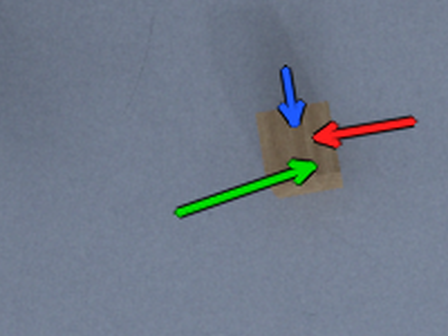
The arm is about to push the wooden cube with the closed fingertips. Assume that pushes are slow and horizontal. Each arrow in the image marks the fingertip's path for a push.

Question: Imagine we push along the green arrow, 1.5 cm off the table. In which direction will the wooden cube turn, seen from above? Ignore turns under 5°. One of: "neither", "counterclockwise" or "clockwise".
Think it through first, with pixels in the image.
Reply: The push goes from (179, 212) to (312, 166).
In the image, it goes mostly right.
The center of mass is at (301, 152).
The push's line passes below the center of mass.
Pushing right, below the center of mass, turns it counterclockwise.
Answer: counterclockwise
